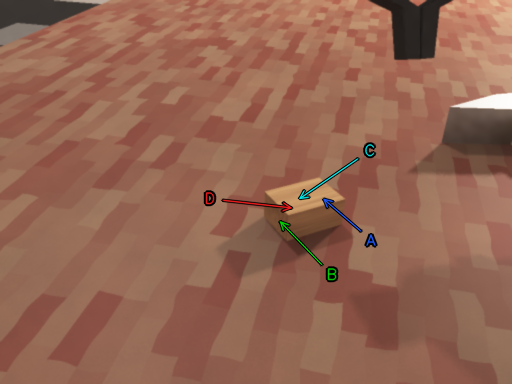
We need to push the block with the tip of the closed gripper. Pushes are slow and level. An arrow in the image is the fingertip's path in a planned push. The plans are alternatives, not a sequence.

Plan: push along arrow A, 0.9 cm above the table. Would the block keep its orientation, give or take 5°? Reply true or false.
false

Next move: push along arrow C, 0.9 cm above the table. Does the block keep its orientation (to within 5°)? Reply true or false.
false
